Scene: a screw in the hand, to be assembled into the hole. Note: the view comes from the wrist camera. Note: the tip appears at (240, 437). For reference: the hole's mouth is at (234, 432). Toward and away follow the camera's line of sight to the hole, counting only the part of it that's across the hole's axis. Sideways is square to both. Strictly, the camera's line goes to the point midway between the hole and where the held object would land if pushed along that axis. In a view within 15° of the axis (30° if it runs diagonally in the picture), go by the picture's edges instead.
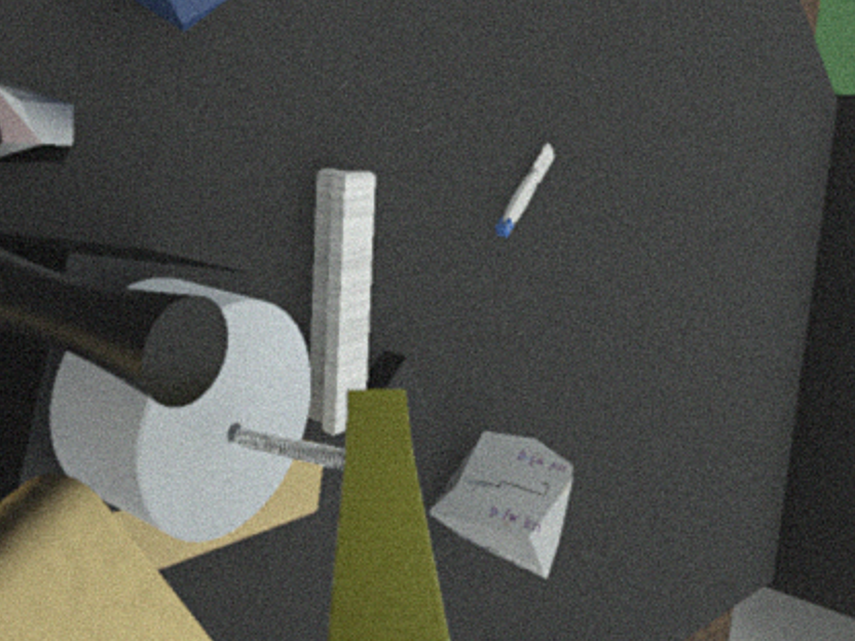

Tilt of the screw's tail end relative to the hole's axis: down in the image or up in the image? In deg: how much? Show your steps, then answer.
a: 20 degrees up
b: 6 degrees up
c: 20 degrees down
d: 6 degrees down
Tip at (240, 437)
20 mm back along its center line: (308, 452)
If it were straight, that would be at (310, 464)
The difference has a component of 11.1 px up in the image
At about 5.22 px/mm, that's 11.1 / 5.22 = 2.1 mm
Its tail end leans asin(2.1 / 20) = 6° that way, so its tip points down in the image
=> b
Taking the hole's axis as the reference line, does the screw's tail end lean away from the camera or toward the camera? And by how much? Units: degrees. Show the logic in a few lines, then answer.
If it were straight, the screw would be seen about 50° from end-on
It's seen about 44° from end-on
Its tail end leans 50 - 44 = 6° toward the camera, so its tip points away from the camera
=> toward, 6 degrees
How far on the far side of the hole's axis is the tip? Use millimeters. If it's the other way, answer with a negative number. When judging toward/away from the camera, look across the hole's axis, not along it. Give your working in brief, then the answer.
Tip at (240, 437), hole at (234, 432)
Gap along the axis ≈ 4.7 mm
Pushed straight in, it lands at (225, 431)
Its miss has a component of 9.1 px toward the camera
Scale that way ≈ 2.93 px/mm
Offset = 9.1 / 2.93 = 3.1 mm
=> -3.1
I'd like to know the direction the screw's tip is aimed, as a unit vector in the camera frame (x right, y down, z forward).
[-0.77, 0.06, 0.63]
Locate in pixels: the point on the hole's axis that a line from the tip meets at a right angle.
(249, 438)
